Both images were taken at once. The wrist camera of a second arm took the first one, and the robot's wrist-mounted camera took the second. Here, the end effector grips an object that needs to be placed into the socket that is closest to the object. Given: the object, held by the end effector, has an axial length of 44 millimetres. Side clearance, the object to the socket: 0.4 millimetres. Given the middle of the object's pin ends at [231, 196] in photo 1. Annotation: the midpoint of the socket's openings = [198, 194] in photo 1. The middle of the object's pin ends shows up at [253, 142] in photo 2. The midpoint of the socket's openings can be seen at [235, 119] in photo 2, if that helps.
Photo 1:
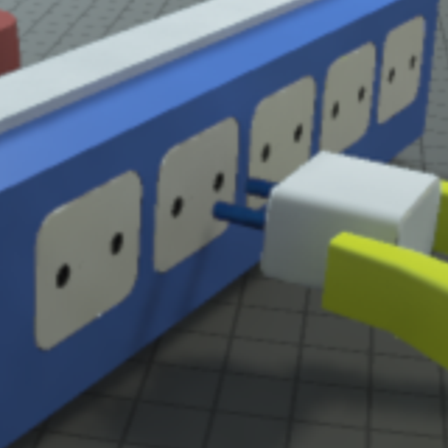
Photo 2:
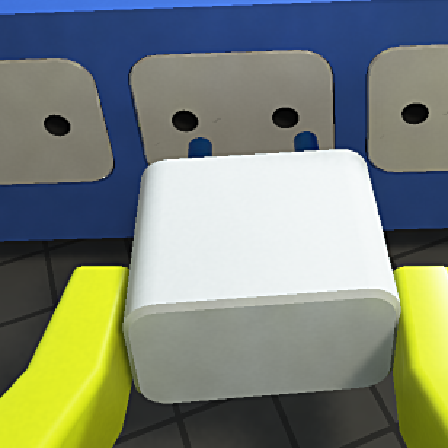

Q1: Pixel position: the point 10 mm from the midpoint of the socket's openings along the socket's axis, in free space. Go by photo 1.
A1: [236, 204]

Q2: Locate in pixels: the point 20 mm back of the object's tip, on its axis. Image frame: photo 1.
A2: [313, 215]

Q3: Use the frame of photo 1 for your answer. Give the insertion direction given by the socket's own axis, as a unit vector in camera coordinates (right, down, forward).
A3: [-0.80, -0.23, 0.56]

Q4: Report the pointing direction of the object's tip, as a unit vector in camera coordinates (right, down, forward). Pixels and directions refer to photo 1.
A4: [-0.85, -0.21, 0.49]

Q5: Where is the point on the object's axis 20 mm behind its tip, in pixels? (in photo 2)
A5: [257, 221]

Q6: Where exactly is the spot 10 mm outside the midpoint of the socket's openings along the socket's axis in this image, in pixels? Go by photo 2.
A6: [231, 154]

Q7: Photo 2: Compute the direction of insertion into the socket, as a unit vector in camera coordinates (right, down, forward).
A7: [0.00, -0.57, 0.82]

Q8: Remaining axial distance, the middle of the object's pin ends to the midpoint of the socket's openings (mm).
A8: 6.6 mm

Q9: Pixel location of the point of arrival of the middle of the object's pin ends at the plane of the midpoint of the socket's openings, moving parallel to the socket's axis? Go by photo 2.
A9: [254, 119]

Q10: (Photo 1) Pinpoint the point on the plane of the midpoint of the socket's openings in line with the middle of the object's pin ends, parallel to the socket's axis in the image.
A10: [206, 190]

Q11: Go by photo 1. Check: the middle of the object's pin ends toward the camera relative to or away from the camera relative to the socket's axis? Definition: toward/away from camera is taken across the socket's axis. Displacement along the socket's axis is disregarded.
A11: away

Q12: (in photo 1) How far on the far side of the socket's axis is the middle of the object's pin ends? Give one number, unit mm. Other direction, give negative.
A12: 3.4

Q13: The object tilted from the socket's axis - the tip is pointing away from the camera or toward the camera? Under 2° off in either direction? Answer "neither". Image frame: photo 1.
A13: toward

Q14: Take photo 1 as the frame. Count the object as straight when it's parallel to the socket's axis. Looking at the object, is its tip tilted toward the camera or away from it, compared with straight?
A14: toward

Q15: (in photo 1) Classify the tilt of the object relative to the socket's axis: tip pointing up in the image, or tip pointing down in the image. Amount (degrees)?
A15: 2° down

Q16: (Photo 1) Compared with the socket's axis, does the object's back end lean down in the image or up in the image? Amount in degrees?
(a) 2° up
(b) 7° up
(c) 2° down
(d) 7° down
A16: a

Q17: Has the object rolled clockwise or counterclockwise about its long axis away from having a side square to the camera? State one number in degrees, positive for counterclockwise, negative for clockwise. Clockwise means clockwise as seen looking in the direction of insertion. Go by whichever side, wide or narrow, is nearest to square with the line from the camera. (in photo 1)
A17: 22

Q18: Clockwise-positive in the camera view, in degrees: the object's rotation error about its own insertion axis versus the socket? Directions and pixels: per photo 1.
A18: 2°

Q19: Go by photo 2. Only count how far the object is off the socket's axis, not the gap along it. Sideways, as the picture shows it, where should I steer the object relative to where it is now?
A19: Further left

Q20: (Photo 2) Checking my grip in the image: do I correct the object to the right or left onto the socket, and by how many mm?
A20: Left, 3.7 mm
